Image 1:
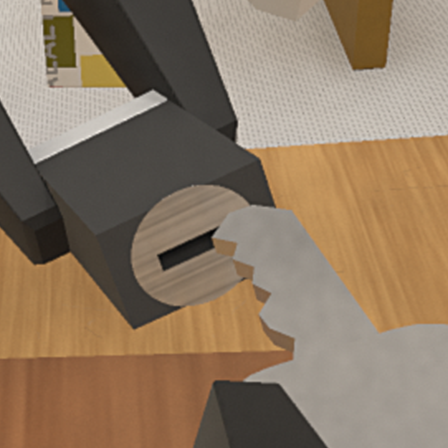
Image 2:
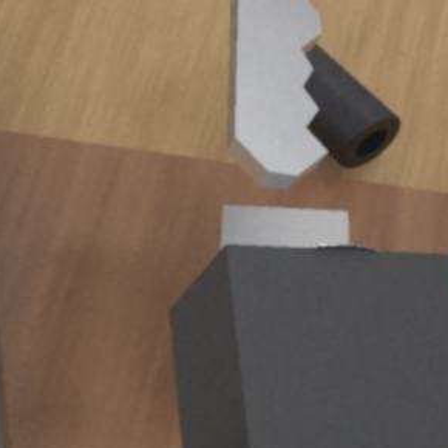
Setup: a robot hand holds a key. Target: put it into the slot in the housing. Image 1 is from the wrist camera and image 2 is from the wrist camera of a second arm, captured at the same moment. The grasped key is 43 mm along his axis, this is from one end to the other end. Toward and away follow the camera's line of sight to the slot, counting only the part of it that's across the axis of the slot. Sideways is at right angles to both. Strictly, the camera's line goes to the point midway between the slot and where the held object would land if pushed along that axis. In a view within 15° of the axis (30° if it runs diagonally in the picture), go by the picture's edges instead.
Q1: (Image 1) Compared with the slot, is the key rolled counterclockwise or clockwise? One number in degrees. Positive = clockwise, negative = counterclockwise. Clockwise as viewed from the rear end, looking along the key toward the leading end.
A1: 1.3
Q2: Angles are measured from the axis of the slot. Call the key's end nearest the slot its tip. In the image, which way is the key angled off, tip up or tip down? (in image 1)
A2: Tip up
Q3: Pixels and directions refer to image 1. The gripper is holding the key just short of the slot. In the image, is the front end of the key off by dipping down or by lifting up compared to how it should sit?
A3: up
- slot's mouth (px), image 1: [195, 246]
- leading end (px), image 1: [242, 216]
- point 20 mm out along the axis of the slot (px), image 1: [286, 330]
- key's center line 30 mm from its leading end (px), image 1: [367, 414]
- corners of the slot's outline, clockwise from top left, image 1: [156, 254], [227, 221], [233, 239], [163, 271]
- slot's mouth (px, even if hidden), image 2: [303, 284]
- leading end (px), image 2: [277, 180]
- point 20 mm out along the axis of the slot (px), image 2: [274, 82]
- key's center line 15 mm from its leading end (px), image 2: [277, 44]
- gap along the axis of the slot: 6.8 mm
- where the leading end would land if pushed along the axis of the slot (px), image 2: [288, 255]
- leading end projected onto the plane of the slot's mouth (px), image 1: [213, 194]
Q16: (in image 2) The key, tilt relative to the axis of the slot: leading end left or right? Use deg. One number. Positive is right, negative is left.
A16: -5.6
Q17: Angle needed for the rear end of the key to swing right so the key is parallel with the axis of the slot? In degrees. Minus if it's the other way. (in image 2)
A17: -5.6
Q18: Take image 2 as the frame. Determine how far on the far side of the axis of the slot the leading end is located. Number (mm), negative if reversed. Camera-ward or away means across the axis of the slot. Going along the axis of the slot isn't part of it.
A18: -5.8
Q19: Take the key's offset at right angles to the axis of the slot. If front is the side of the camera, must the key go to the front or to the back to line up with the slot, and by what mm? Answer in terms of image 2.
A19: To the back, 5.8 mm.
